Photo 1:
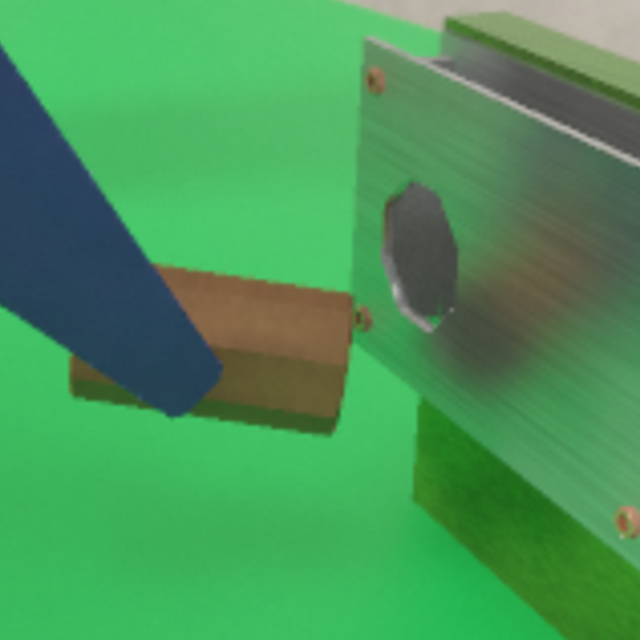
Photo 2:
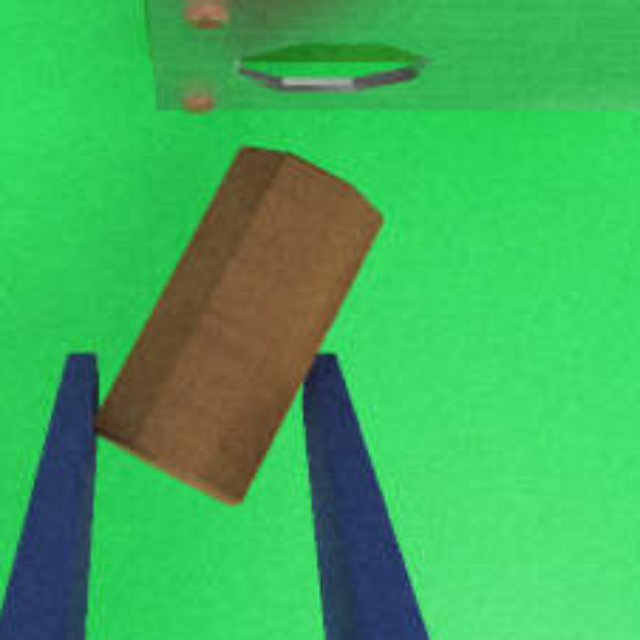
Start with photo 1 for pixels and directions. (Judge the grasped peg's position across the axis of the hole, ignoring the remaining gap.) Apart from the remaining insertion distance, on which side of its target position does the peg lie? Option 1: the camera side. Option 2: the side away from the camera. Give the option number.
2
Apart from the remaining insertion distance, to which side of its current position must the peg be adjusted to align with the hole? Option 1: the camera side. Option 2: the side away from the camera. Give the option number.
1
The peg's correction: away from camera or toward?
Toward the camera.
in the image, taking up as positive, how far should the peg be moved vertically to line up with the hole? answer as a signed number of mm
+14.5 mm
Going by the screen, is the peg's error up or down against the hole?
The error is down on the screen.
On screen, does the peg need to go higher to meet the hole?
Yes
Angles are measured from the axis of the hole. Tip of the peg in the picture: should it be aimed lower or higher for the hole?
higher
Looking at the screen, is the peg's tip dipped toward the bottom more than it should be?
Yes
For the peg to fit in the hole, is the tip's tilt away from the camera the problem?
No
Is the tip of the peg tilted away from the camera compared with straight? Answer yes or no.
no
